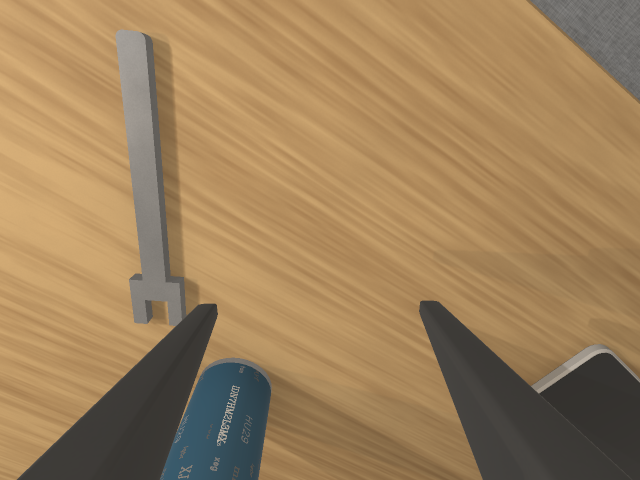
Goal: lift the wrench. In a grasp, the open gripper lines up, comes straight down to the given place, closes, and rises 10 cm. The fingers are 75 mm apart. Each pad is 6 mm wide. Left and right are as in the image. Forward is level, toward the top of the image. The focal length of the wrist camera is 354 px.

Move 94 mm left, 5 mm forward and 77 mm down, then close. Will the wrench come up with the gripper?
No
